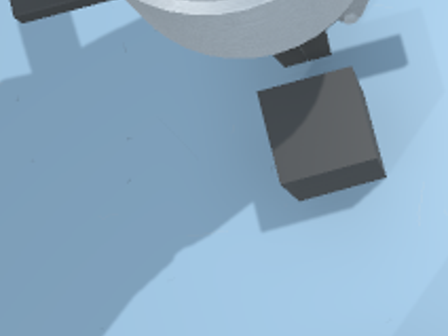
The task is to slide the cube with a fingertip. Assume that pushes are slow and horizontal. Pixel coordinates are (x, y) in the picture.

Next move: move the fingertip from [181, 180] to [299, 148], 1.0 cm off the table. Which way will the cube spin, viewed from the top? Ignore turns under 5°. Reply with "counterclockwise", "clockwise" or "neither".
neither

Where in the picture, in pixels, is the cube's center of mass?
[324, 136]
